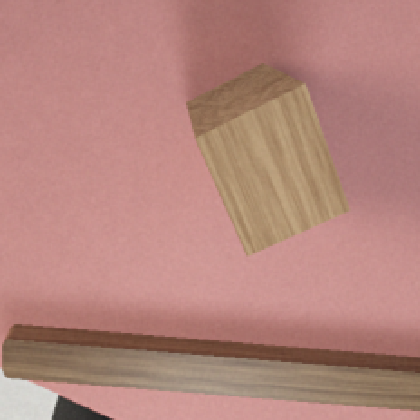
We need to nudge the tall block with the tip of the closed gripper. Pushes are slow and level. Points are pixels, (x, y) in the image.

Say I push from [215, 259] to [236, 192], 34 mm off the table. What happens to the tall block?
It slides along with almost no turn.
